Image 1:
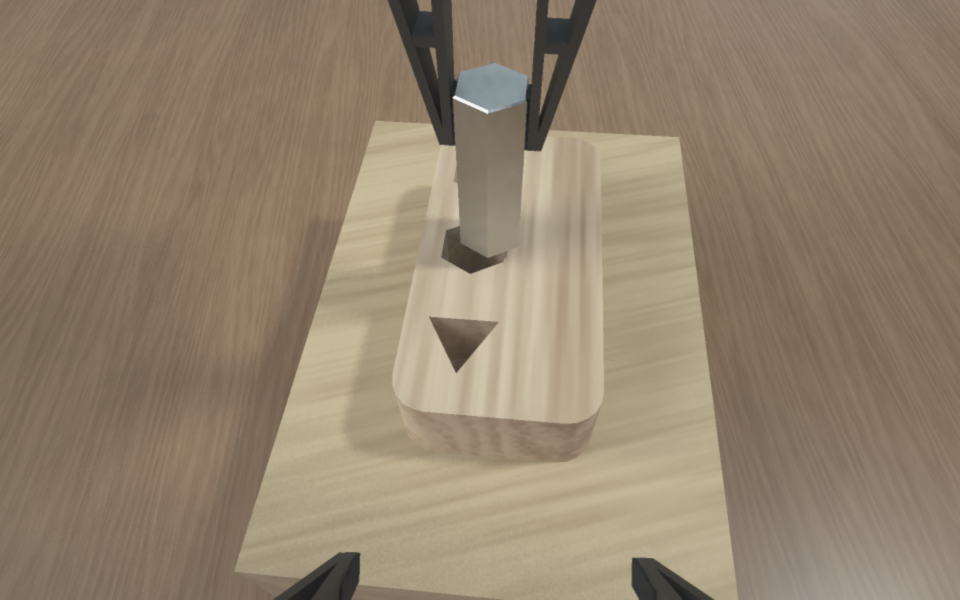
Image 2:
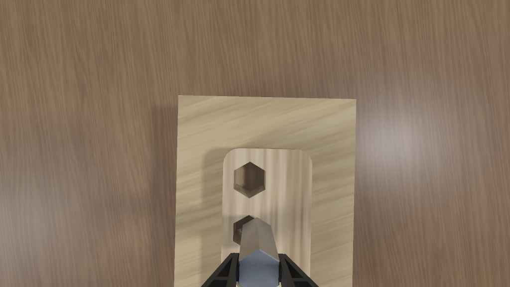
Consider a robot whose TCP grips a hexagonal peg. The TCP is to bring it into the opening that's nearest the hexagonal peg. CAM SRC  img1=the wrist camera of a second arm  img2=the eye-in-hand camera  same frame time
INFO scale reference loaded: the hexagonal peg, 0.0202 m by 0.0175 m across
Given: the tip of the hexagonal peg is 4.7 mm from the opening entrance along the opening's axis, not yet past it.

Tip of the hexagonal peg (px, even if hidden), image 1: [490, 233]
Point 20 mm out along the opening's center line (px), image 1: [472, 200]
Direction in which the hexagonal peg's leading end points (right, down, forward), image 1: [0.00, 0.59, 0.80]
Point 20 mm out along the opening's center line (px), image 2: [247, 244]
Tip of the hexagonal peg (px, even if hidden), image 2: [256, 233]
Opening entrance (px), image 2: [248, 232]
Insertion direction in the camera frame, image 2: [0.00, 0.00, 1.00]

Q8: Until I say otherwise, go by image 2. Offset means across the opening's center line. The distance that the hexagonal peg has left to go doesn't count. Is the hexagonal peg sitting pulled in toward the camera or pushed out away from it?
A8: Pulled in toward the camera, 1.3 mm.
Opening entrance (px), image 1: [474, 245]

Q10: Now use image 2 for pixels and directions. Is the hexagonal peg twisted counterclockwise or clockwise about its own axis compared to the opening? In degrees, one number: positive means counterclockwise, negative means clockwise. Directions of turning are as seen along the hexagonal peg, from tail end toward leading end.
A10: 0

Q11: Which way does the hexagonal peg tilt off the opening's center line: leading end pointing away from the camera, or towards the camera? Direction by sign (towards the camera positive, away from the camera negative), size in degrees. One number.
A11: -1
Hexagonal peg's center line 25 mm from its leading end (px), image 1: [491, 172]
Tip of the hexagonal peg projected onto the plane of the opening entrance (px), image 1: [490, 243]
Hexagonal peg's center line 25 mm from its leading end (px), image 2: [257, 248]
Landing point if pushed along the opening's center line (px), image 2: [256, 230]
